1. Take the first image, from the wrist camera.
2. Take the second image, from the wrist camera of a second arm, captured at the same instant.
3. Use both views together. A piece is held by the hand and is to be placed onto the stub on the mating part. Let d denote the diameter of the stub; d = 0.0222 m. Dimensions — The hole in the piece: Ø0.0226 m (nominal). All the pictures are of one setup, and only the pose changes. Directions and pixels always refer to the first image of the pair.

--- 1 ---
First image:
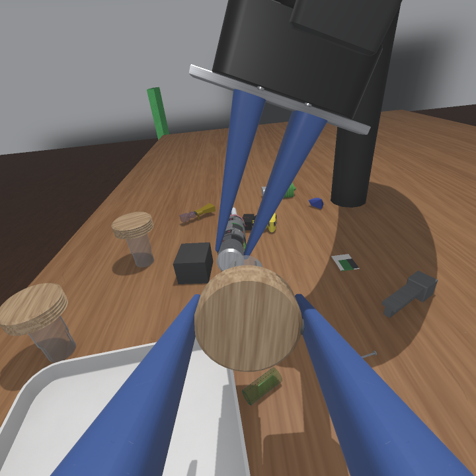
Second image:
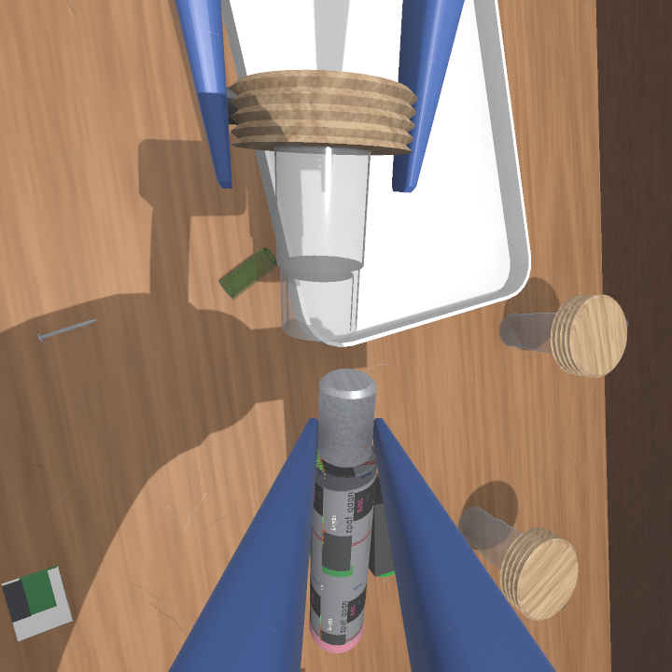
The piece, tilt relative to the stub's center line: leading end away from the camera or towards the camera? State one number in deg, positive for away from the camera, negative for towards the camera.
0.2
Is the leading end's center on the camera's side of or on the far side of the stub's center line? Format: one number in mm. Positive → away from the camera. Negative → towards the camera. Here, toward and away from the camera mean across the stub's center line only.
-0.8

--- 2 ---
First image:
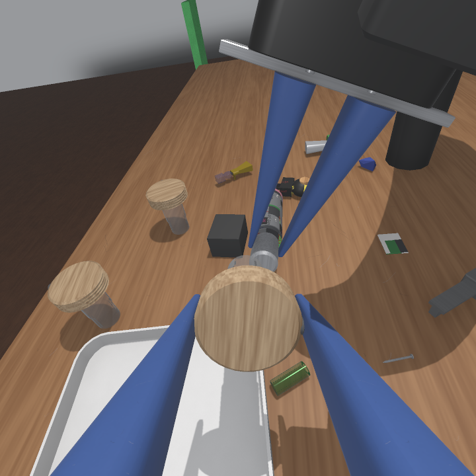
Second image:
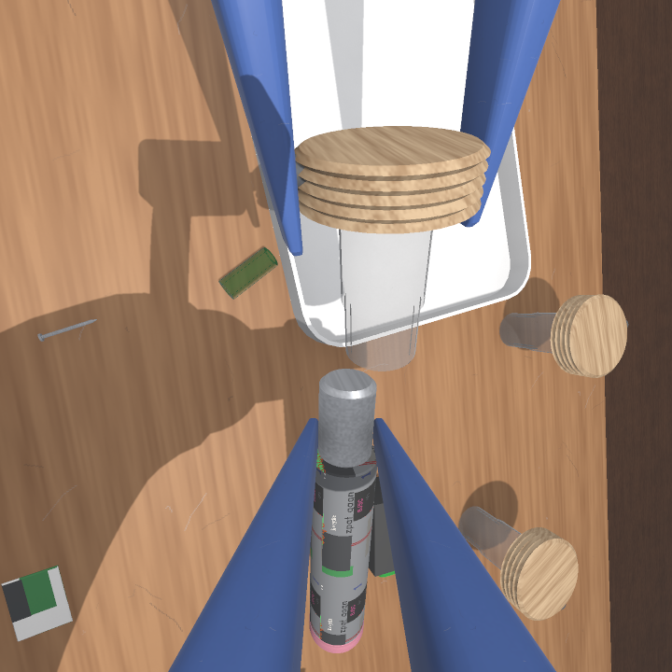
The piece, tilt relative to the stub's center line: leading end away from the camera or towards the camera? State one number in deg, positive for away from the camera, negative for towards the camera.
14.4

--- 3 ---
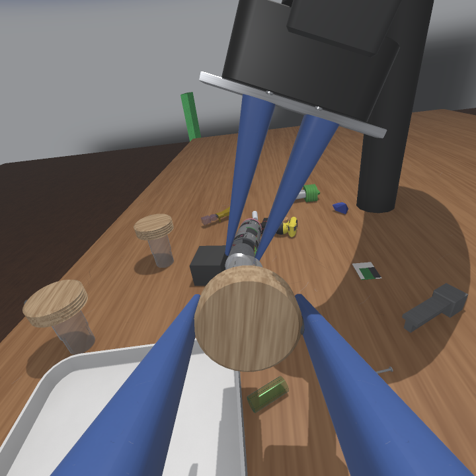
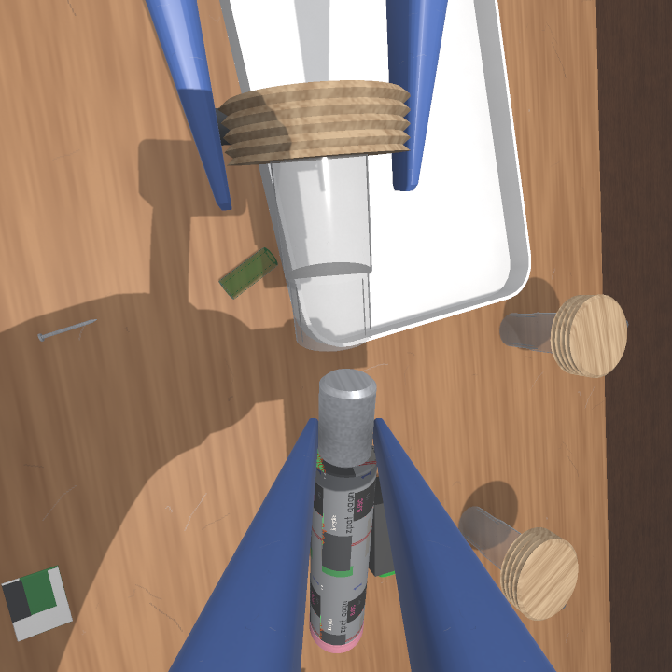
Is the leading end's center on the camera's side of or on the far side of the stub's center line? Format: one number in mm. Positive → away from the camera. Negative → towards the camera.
-5.7

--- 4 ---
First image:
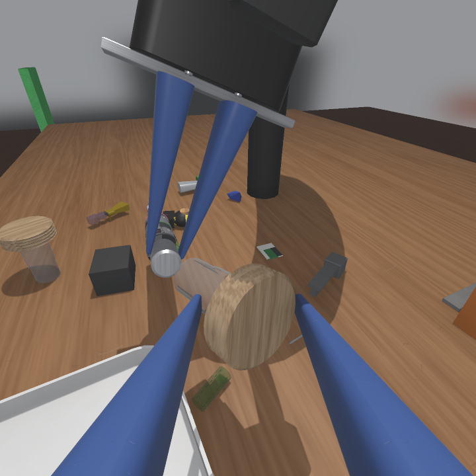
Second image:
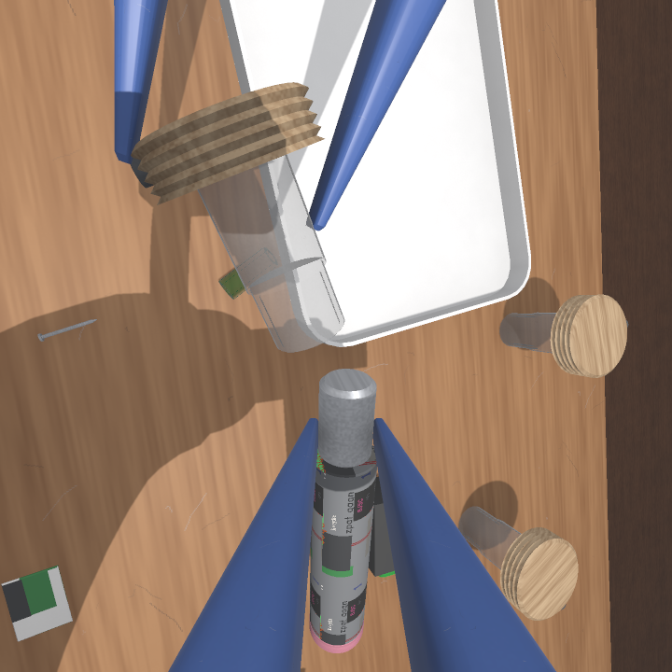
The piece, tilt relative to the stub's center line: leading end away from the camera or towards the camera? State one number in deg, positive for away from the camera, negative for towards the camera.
-6.3
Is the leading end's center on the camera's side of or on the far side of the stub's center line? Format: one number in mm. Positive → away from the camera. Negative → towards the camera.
5.9

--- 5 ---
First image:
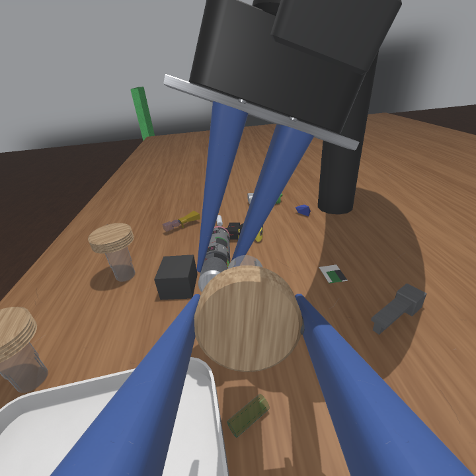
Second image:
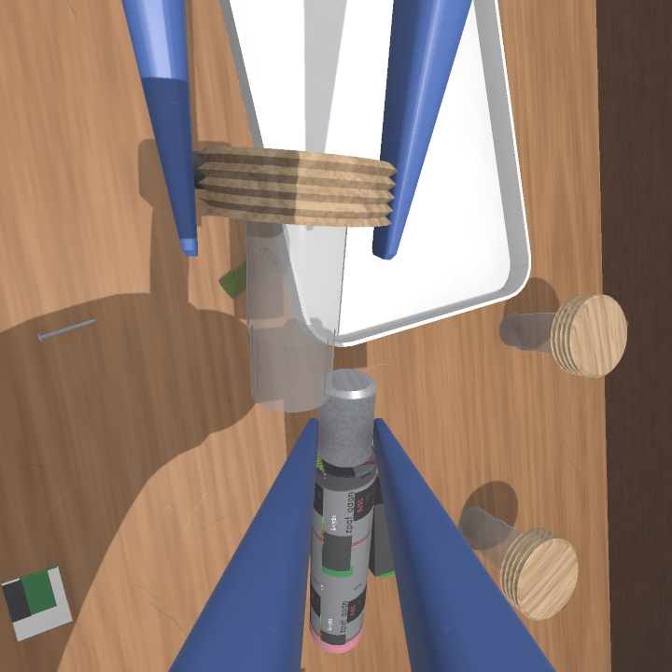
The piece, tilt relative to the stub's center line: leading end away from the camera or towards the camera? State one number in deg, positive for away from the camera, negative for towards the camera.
0.0
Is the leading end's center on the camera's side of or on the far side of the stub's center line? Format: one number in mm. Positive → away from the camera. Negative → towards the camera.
-12.0
